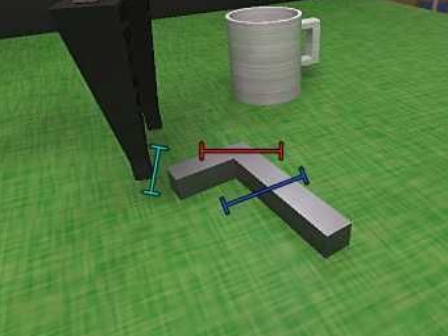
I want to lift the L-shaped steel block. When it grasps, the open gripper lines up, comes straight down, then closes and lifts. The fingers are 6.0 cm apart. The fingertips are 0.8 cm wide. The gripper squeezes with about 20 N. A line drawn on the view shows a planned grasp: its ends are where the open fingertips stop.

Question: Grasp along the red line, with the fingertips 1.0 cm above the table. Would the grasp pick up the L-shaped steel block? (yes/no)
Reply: no
